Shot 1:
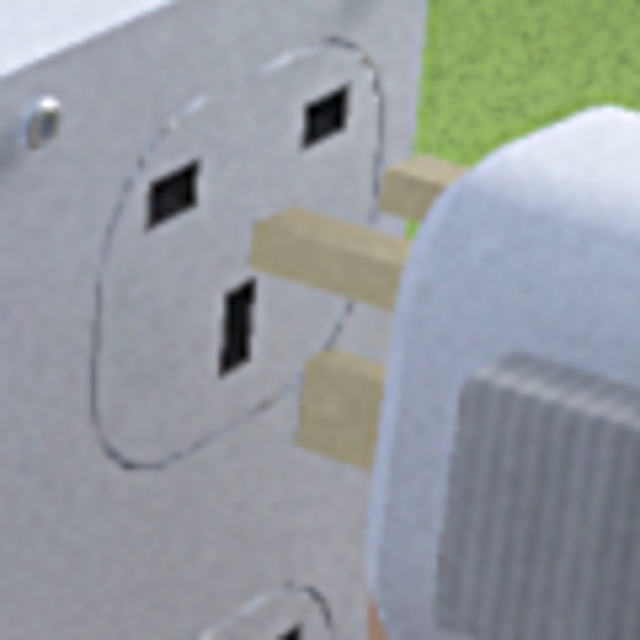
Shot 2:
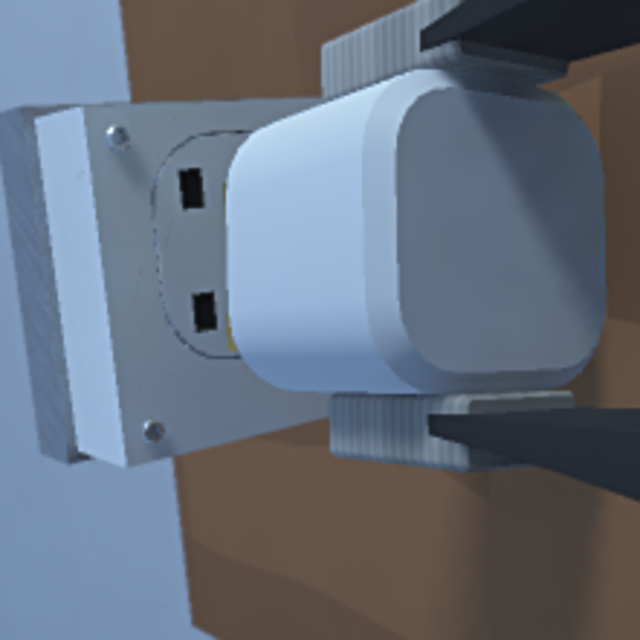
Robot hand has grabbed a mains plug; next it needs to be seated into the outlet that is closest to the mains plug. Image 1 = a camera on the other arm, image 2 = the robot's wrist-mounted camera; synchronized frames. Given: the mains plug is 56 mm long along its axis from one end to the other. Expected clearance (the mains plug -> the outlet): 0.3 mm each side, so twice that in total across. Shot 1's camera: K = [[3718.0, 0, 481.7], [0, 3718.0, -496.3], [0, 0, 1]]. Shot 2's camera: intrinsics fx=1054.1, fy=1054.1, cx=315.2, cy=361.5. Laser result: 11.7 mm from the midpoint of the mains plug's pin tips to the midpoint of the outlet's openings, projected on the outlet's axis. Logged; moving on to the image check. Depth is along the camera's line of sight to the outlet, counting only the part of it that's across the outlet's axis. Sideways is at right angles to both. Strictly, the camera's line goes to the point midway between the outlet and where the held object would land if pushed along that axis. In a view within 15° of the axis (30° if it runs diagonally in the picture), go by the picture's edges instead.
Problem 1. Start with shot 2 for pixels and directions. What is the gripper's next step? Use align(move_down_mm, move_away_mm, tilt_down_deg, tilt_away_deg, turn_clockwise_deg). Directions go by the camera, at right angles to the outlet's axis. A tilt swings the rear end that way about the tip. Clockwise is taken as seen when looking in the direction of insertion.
align(-4.1, -0.4, 5, 3, -9)
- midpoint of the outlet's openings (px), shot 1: x=243, y=252
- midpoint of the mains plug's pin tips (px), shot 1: x=320, y=312
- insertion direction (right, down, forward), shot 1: [-0.82, -0.23, 0.53]
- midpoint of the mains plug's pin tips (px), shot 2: x=281, y=268
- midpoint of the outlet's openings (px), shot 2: x=242, y=245
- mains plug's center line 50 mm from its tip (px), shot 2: x=475, y=238
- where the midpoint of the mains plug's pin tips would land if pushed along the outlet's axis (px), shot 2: x=244, y=267
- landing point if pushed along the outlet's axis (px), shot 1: x=214, y=267
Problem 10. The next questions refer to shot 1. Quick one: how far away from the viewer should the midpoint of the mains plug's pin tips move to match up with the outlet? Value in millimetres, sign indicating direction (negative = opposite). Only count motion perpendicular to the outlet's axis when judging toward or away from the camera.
3
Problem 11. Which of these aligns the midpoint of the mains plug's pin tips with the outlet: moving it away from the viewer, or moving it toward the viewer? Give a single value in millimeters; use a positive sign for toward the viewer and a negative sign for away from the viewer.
-3
